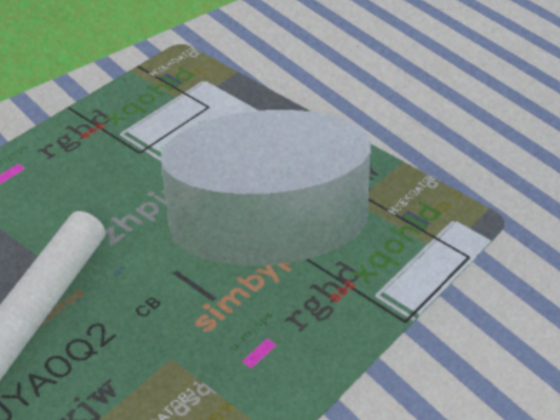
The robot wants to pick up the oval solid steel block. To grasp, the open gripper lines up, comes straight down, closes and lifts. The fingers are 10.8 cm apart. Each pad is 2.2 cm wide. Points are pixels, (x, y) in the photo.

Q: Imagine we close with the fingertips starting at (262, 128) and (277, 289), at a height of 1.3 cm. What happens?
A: It's held firmly, and lifts cleanly.
